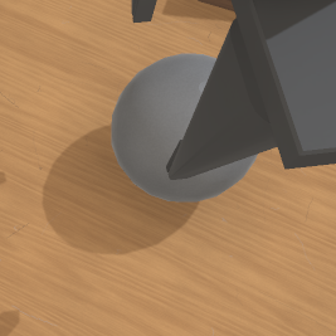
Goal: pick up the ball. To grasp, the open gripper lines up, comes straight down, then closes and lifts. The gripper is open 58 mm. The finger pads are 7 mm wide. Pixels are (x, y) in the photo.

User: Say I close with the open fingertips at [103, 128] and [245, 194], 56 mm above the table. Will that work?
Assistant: No.
